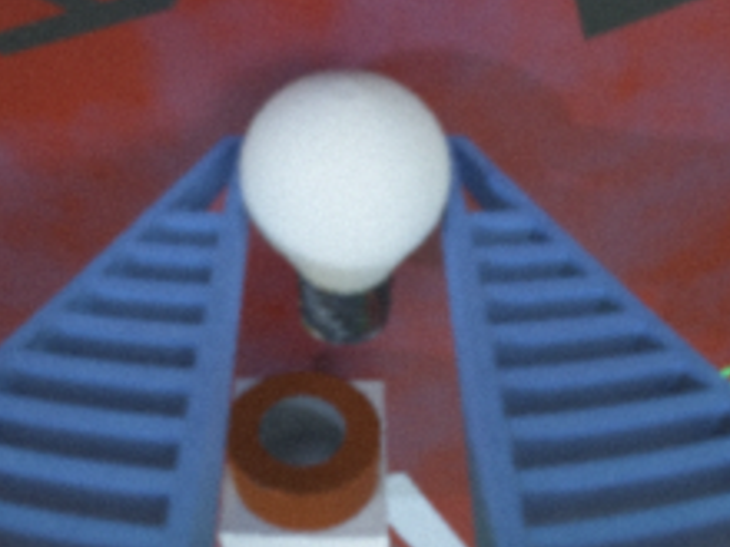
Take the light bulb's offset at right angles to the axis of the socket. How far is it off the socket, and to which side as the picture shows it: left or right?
6.7 mm to the right
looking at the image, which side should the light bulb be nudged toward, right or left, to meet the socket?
left
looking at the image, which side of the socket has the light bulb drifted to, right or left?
right
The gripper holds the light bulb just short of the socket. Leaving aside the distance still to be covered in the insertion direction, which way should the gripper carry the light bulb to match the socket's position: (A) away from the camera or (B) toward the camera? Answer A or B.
B
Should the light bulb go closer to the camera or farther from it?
Closer
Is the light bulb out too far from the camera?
Yes
